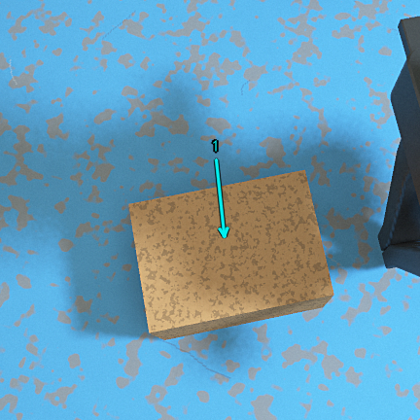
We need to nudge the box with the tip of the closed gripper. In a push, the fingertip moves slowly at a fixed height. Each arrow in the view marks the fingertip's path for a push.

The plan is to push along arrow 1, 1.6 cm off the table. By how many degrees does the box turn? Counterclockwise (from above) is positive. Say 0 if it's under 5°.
0
